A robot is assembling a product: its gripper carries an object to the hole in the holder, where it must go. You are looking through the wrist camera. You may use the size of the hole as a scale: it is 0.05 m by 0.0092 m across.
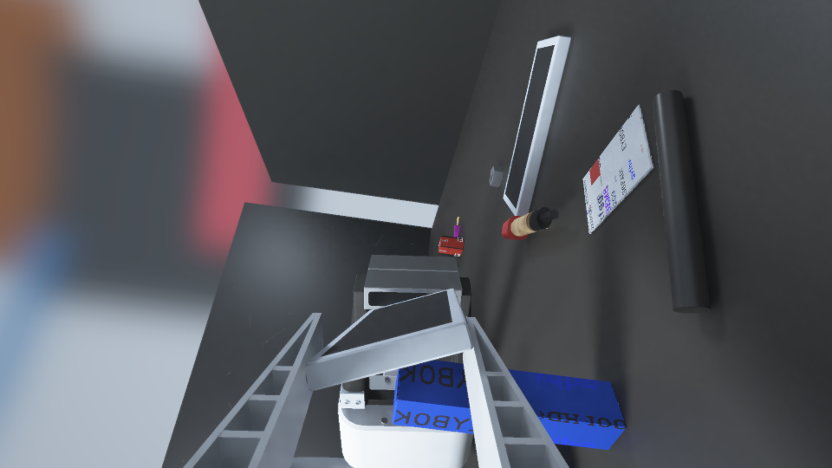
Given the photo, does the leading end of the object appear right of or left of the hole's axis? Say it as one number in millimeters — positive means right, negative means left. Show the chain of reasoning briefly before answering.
Tip at [412, 306], hole at [412, 299]
Gap along the axis ≈ 6.7 mm
Pushed straight in, it lands at [412, 300]
Its miss has a component of 0.0 px left
Scale that way ≈ 1.77 px/mm
Offset = 0.0 / 1.77 = 0.0 mm
=> 0.0
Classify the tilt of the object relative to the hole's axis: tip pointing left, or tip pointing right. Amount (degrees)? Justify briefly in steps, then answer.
Tip at [412, 306]
50 mm back along its center line: [405, 320]
If it were straight, that would be at [412, 365]
The difference has a component of 7.2 px left
At about 2.29 px/mm, that's 7.2 / 2.29 = 3.1 mm
Its tail end leans asin(3.1 / 50) = 4° that way, so its tip points right
=> 4° right
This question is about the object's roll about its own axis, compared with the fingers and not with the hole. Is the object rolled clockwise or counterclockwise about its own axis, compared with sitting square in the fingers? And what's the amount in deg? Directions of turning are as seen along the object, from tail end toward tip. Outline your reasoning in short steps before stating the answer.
Across its tip, its midline runs from [371, 317] to [454, 295]
Square in the fingers, that would run from [369, 304] to [456, 308]
So it's rolled about 17° counterclockwise
=> 17° counterclockwise
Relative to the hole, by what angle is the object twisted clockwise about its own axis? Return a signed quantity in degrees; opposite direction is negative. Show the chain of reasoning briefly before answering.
Across its tip, its midline runs from [371, 317] to [454, 295]
Matched to the hole, that would run from [369, 304] to [456, 308]
So it's rolled about 18° counterclockwise
=> -18
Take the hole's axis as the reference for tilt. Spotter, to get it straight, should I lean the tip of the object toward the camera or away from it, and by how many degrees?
Toward the camera, 24°
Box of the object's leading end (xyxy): [369, 289, 456, 323]
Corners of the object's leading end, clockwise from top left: [369, 311], [453, 289], [456, 301], [372, 323]
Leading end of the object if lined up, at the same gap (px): [412, 306]
